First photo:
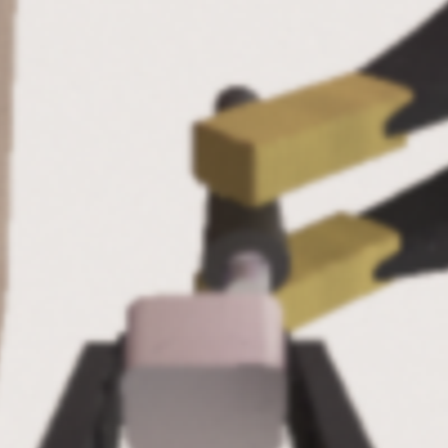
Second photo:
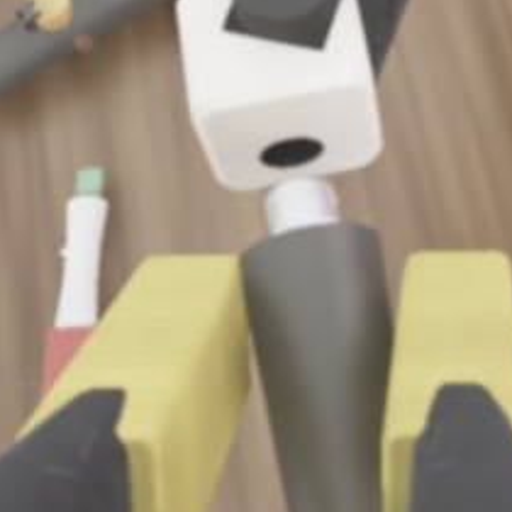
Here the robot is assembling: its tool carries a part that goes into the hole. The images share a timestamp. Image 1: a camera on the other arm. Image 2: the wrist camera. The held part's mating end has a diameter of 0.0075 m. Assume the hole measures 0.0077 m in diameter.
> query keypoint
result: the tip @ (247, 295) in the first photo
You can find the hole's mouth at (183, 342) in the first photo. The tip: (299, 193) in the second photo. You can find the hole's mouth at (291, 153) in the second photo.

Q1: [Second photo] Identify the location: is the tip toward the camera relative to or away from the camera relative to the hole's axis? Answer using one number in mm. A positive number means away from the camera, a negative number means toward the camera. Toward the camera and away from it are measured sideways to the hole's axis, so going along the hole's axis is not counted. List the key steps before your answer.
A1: The second photo: tip at (299, 193), hole at (291, 153)
The first photo: tip at (247, 295), hole at (183, 342)
Let g be the gap along the axis, d the offset away from the second photo's camera, and s the offset to the right in the second photo
s ≈ 0.0 mm
In the second photo it looks 4.5 mm out along the axis: 0.89 g + 0.45 d = 4.5
In the first photo it looks 10.2 mm across the axis (right is positive): -1.0 d - 0.07 s = 10.2
Solving: g = 10.2 mm, d = -10.2 mm
Final answer: -10.2
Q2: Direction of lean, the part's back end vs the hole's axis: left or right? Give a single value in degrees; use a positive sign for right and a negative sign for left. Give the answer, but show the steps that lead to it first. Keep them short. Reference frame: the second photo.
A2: Tip at (299, 193)
30 mm back along its center line: (347, 472)
If it were straight, that would be at (347, 472)
The difference has a component of 0.0 px right
At about 10.47 px/mm, that's 0.0 / 10.47 = 0.0 mm
Its back end leans asin(0.0 / 30) = 0° that way
Final answer: 0
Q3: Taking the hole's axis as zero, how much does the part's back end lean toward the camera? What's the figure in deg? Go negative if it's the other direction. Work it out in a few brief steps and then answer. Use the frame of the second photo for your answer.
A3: If it were straight, the part would be seen about 65° from end-on
It's seen about 65° from end-on
Its back end leans 65 - 65 = 0°
Final answer: 0
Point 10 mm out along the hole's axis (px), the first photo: (184, 300)
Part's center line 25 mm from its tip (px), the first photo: (242, 203)
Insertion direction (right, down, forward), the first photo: [0.02, 0.70, -0.72]
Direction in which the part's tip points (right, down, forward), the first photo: [0.02, 0.70, -0.72]
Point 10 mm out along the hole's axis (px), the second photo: (305, 228)
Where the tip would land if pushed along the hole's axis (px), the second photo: (285, 112)
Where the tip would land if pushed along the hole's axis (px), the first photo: (249, 339)
